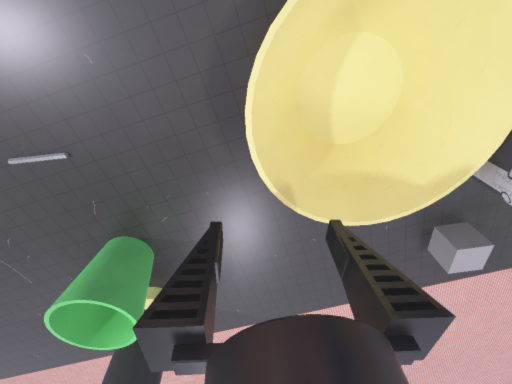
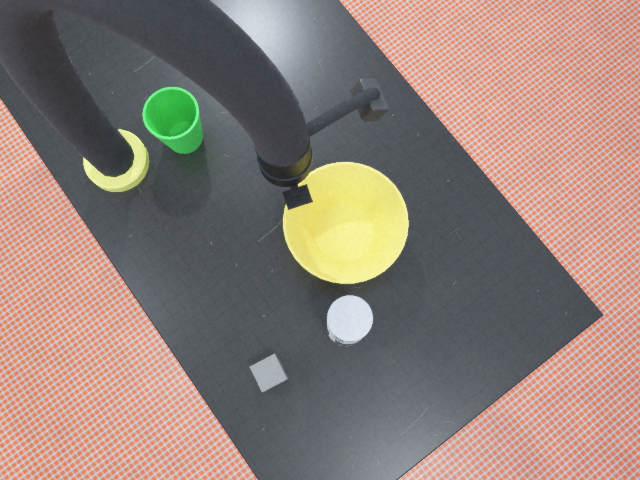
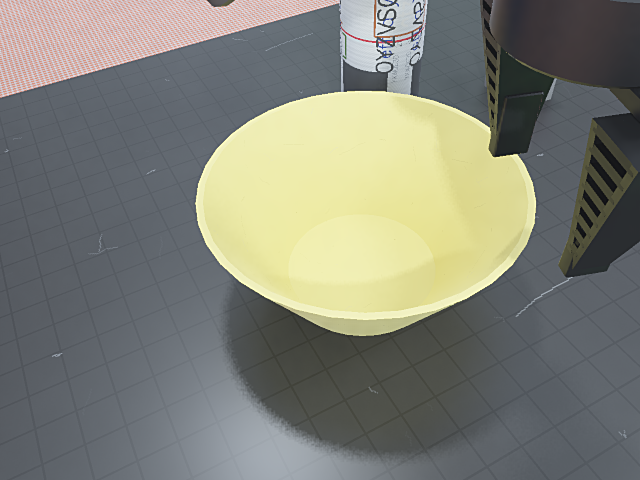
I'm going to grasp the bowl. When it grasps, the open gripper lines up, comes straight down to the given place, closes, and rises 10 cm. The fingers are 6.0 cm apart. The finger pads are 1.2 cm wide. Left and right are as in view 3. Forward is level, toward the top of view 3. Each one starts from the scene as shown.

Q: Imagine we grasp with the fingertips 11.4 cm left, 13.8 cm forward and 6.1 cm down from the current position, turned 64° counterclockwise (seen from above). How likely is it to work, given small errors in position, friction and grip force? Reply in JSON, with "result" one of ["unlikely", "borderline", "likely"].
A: {"result": "unlikely"}

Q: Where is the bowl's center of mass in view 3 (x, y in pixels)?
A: (361, 235)

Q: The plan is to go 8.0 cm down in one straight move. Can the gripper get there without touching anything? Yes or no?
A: No

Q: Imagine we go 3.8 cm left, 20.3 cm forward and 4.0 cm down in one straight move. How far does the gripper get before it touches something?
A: About 11.6 cm
